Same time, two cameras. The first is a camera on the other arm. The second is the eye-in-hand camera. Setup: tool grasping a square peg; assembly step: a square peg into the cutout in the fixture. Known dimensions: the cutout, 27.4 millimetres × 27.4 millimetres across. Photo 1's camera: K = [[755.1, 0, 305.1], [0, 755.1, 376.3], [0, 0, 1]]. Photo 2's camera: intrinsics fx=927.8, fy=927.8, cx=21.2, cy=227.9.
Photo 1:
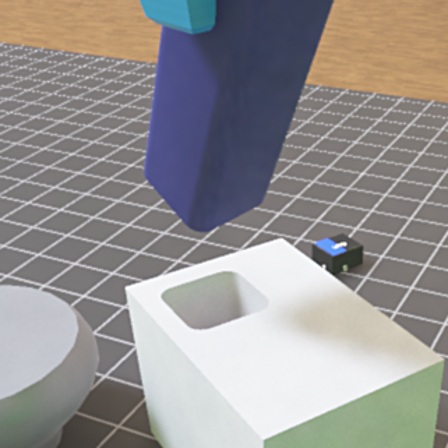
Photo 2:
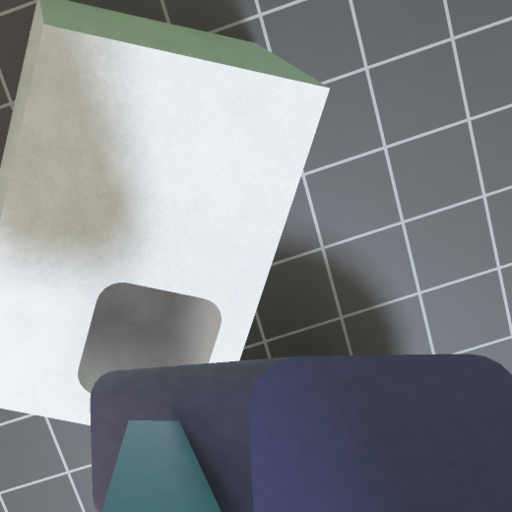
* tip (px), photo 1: (205, 182)
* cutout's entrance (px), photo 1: (214, 298)
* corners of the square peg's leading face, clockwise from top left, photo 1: (135, 166), (213, 131), (272, 198), (197, 238)
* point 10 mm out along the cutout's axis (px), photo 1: (211, 270)
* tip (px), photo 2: (165, 446)
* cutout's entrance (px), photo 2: (148, 347)
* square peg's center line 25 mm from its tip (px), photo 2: (207, 456)
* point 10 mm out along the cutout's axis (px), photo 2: (155, 369)
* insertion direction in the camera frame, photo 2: [0.00, -0.33, 0.94]
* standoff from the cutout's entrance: 36.5 mm
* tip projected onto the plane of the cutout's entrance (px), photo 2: (141, 352)
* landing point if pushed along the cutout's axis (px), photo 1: (216, 295)
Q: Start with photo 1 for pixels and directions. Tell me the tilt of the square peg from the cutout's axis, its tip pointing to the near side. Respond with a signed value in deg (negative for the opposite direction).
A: -27
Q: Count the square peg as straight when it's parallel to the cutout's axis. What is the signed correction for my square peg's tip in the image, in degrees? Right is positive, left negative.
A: 12°
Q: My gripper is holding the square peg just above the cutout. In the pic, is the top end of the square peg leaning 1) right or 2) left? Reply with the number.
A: 1
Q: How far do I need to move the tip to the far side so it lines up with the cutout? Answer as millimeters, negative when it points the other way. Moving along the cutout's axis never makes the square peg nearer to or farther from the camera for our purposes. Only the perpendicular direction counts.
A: -1.9
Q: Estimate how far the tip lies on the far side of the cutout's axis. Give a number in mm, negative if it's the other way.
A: 1.9
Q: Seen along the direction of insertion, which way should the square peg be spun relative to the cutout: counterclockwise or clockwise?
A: It should be spun clockwise.
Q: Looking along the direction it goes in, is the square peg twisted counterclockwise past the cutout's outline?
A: Yes.
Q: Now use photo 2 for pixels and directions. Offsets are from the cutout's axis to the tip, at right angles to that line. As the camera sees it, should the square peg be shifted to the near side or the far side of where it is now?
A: the near side
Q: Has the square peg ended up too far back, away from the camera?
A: Yes
